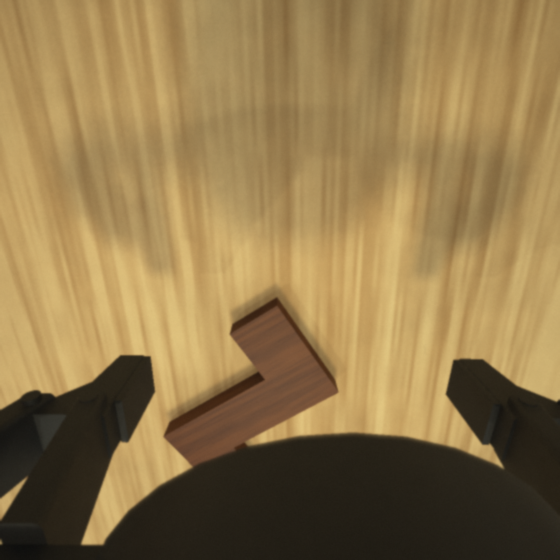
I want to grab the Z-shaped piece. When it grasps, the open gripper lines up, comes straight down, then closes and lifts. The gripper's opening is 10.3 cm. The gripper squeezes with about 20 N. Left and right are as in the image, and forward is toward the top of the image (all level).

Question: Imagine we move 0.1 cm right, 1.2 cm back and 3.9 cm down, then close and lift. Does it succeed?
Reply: Yes.

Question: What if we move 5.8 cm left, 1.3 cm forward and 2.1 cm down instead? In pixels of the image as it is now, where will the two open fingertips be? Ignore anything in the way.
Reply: [19, 314] and [281, 317]

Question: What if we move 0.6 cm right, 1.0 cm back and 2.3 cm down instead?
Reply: [189, 360] and [432, 362]

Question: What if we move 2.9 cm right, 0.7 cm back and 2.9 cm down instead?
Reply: [246, 346] and [479, 348]

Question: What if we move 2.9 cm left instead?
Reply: [69, 374] and [366, 377]

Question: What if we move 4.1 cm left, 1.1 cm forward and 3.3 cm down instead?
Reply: [81, 306] and [322, 309]

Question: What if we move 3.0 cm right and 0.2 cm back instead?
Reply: [241, 377] and [532, 380]

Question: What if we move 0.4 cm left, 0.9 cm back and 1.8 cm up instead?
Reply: [123, 435] and [459, 437]
